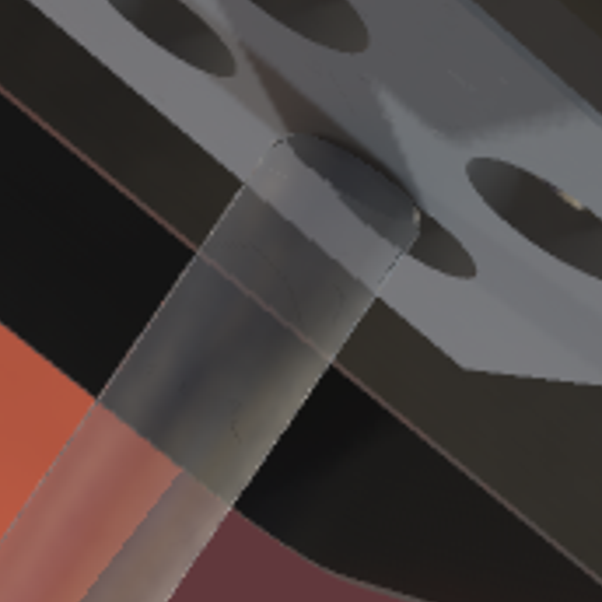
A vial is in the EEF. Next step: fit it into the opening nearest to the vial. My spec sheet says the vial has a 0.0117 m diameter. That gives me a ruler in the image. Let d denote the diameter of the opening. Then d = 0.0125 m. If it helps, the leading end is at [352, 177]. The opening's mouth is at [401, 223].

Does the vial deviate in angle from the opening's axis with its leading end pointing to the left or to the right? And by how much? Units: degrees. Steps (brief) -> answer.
Leading end at [352, 177]
30 mm back along its center line: [103, 540]
If it were straight, that would be at [82, 525]
The difference has a component of 25.6 px to the right
At about 14.69 px/mm, that's 25.6 / 14.69 = 1.7 mm
Its rear end leans asin(1.7 / 30) = 3° that way, so its leading end points to the left
Final answer: 3 degrees left

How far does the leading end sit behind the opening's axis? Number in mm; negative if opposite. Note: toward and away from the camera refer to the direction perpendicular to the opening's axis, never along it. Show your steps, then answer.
Leading end at [352, 177], opening at [401, 223]
Gap along the axis ≈ 0.5 mm
Pushed straight in, it lands at [356, 171]
Its miss has a component of 16.1 px toward the viewer
Scale that way ≈ 3.79 px/mm
Offset = 16.1 / 3.79 = 4.2 mm
Final answer: -4.2

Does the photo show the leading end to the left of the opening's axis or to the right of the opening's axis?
left

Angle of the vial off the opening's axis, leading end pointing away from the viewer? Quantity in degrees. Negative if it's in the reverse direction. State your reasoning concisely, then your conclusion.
If it were straight, the vial would be seen about 75° from end-on
It's seen about 77° from end-on
Its rear end leans 77 - 75 = 2° away from the viewer, so its leading end points toward the viewer
Final answer: -2
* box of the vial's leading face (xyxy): [286, 132, 418, 220]
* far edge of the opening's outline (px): [386, 240]
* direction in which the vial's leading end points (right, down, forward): [0.56, -0.83, -0.03]
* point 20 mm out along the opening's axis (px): [224, 450]
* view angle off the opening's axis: 76 degrees
